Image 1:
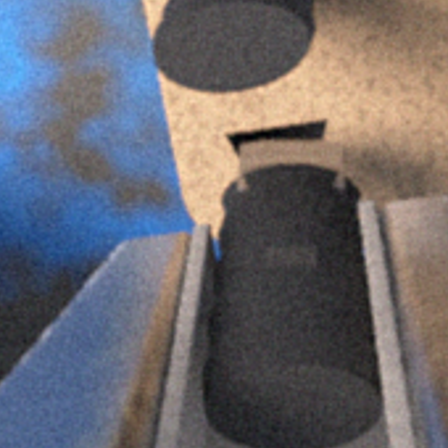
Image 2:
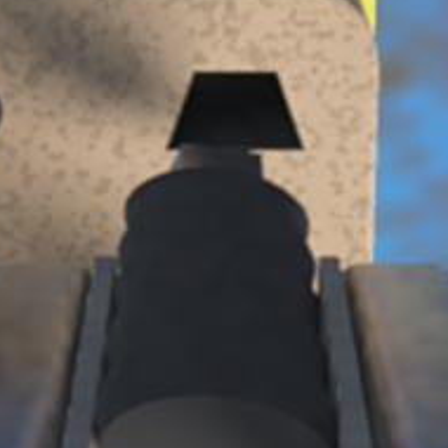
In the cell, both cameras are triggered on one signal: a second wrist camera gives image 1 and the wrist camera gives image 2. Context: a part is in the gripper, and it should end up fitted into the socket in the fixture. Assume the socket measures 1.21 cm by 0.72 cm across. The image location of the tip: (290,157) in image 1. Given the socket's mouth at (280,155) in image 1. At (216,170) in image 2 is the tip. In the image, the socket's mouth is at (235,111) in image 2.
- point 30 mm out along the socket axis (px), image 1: (278,289)
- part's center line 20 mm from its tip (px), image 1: (292,251)
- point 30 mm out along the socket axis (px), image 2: (240,273)
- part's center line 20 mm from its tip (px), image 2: (216,278)
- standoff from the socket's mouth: 6.9 mm
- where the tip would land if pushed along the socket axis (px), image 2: (216,138)
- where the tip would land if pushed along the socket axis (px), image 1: (290,133)

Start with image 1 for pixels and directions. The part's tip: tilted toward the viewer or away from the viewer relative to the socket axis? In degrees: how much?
2° toward

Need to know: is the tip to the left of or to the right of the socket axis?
right

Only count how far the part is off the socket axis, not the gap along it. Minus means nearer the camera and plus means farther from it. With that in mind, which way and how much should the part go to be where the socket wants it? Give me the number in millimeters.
+2.9 mm

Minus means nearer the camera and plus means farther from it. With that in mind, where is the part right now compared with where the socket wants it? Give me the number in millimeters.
-2.9 mm

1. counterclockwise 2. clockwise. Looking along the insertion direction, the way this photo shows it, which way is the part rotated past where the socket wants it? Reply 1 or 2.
2
